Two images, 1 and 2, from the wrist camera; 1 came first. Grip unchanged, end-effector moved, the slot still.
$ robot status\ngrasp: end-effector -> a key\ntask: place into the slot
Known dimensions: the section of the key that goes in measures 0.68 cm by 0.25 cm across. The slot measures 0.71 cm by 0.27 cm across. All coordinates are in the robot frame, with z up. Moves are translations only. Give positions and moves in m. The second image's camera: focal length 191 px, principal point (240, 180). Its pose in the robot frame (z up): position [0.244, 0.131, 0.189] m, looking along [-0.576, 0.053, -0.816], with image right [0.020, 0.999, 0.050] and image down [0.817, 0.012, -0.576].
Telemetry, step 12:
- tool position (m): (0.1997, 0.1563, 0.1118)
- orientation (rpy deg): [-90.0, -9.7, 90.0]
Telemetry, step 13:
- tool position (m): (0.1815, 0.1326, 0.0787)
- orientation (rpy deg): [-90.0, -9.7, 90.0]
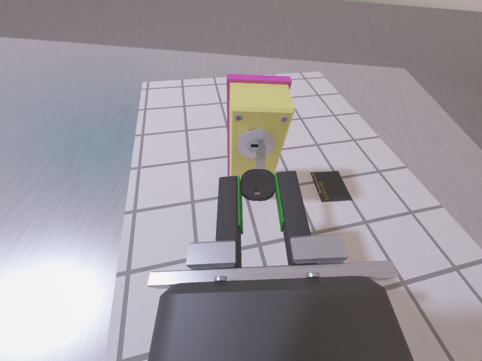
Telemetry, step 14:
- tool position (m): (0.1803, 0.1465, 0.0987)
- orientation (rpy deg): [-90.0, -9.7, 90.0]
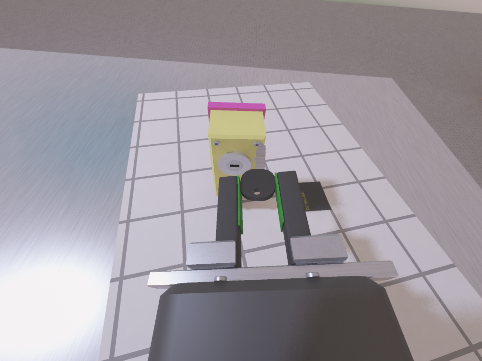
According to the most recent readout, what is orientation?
[-90.0, -9.7, 90.0]
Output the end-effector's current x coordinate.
0.1803 m
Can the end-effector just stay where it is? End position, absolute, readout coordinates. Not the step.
(0.1803, 0.1465, 0.0987)
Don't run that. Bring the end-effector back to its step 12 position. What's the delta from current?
(0.0194, 0.0098, 0.0131)
